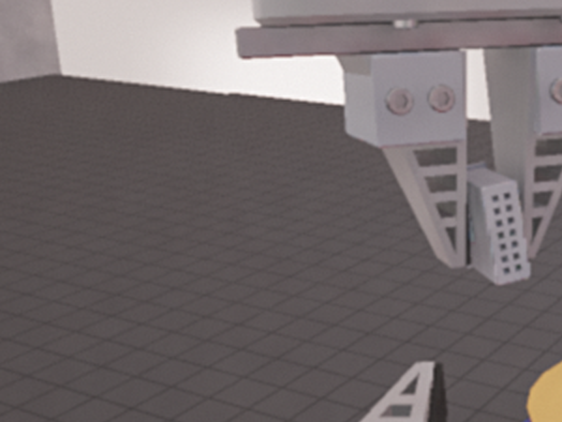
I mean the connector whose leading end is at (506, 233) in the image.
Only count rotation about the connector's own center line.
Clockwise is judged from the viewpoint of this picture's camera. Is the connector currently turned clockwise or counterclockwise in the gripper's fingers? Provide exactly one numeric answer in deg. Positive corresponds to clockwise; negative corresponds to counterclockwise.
-7.0
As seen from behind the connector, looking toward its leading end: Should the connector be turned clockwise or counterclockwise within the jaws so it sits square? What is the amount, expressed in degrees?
7.0 degrees counterclockwise
